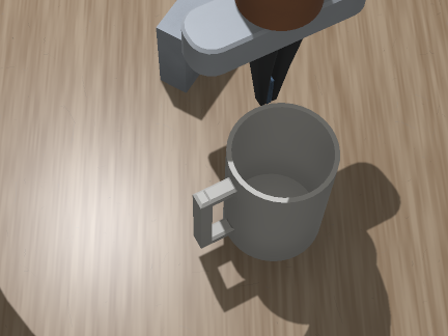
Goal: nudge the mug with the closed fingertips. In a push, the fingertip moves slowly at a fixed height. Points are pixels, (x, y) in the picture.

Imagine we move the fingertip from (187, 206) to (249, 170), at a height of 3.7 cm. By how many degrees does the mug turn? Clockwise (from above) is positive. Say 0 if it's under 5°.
32
